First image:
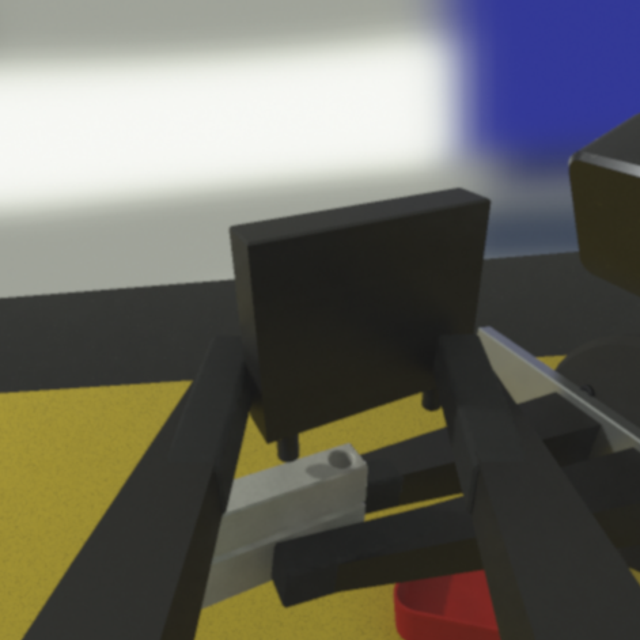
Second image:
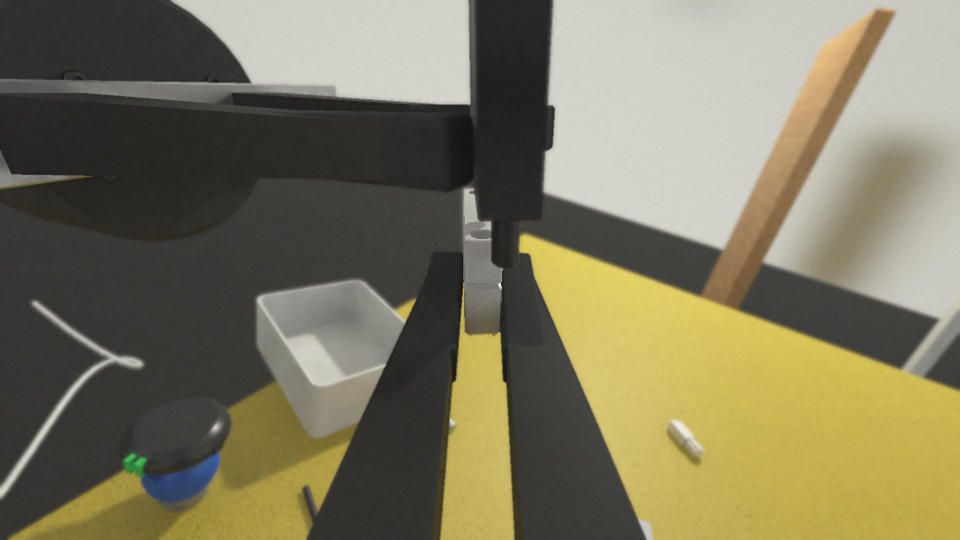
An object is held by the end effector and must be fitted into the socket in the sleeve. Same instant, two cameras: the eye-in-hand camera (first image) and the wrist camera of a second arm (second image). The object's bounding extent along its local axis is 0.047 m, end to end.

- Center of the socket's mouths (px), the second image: [479, 209]
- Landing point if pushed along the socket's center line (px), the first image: [363, 442]
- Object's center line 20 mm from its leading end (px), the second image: [497, 122]
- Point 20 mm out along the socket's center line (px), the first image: [257, 398]
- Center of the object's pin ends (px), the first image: [364, 430]
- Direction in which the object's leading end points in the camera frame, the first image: [0.01, 0.86, 0.51]
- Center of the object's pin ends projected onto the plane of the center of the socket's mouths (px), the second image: [496, 245]
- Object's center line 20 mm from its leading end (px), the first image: [365, 349]
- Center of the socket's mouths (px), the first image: [262, 484]
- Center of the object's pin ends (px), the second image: [496, 230]
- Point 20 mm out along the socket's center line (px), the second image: [479, 125]
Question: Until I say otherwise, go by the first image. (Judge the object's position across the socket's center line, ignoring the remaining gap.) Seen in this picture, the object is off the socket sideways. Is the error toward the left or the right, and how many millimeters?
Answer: Toward the right, 20.2 mm
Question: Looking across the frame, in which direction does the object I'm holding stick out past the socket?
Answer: To the right.
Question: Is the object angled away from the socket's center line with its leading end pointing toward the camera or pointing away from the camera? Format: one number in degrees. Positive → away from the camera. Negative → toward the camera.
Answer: 2
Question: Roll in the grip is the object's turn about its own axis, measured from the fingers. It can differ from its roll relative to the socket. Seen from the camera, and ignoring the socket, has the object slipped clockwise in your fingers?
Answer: No
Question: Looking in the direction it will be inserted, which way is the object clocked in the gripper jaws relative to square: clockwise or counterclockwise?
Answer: Counterclockwise
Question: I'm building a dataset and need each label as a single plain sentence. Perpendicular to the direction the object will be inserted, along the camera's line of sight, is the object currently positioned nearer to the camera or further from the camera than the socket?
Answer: It is positioned further from the camera.
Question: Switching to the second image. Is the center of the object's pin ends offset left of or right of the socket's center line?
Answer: Right
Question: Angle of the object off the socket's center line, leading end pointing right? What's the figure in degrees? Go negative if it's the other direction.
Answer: 1
